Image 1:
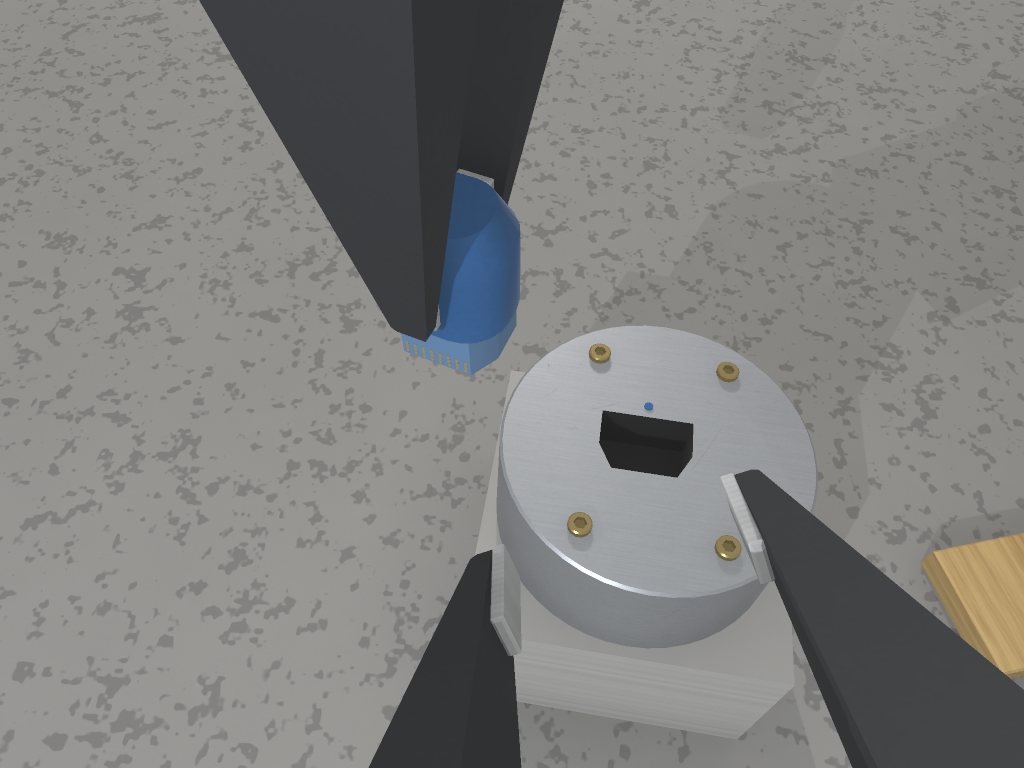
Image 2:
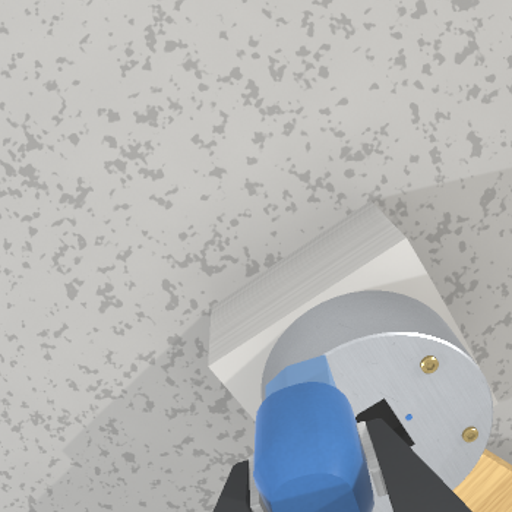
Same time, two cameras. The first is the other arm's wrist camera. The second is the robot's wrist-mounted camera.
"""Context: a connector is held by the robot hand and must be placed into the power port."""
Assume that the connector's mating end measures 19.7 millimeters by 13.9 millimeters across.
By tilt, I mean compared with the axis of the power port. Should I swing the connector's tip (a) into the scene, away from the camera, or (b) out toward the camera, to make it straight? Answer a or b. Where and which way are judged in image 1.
b

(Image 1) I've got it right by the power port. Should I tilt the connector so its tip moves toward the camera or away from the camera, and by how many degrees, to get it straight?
Tip toward the camera, 3.0°

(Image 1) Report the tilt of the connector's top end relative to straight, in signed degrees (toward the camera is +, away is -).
+3.0°

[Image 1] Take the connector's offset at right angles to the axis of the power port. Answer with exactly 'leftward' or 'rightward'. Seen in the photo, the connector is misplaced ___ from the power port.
leftward

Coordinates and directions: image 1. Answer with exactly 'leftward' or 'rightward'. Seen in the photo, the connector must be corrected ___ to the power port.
rightward

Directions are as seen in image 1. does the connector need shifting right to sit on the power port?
yes

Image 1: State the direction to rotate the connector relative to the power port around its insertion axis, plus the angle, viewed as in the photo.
counterclockwise, 15.0°

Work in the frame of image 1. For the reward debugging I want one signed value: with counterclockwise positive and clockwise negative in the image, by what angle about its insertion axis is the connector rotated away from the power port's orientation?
-15.0°

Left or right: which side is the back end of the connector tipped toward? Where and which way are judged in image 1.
Left

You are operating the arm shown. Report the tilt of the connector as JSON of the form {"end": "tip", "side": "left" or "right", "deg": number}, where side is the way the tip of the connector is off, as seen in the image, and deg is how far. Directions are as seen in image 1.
{"end": "tip", "side": "right", "deg": 2.0}

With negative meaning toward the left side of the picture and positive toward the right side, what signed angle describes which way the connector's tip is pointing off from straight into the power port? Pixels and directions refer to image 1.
+2.0°
